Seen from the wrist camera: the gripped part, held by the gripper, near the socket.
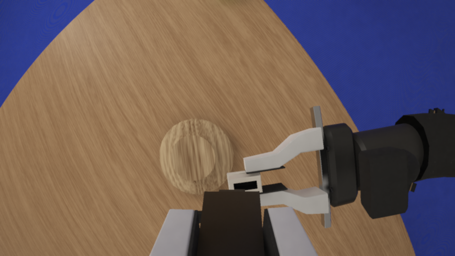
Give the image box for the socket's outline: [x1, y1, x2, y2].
[233, 180, 257, 191]
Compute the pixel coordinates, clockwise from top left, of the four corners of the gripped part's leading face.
[219, 189], [244, 189], [244, 196], [220, 196]
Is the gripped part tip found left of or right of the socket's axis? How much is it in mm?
Left, 9.3 mm
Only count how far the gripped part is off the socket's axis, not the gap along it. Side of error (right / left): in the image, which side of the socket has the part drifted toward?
Left
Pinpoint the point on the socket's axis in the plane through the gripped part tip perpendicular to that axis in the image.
[247, 194]
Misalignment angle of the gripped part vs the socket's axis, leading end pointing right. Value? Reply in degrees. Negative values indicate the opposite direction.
-0.5
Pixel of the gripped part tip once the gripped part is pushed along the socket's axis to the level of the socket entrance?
[232, 185]
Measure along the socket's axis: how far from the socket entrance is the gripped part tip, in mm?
Unclear when looking along the axis: about 20 to 38 mm. A side view would help.
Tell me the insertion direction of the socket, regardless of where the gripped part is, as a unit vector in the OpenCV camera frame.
[0.03, 0.04, 1.00]
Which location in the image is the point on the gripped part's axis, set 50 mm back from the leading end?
[231, 226]
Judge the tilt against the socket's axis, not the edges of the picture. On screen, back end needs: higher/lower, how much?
Higher, 2.2°
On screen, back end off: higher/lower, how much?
Lower, 2.2°
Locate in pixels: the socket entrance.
[245, 186]
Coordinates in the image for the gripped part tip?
[232, 193]
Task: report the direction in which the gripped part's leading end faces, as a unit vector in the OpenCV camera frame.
[0.02, 0.00, 1.00]
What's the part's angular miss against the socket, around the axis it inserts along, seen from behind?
7.4 degrees clockwise
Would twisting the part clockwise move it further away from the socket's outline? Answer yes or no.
Yes
